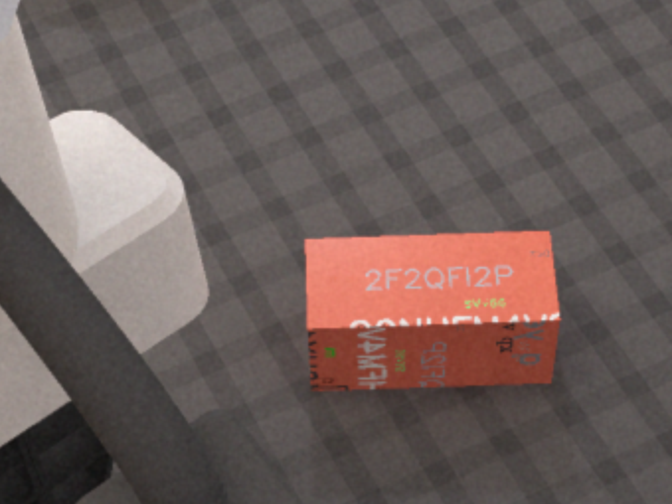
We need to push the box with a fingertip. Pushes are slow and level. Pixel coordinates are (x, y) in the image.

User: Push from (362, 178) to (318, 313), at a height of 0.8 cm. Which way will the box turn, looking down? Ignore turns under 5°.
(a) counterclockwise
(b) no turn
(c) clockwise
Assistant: a
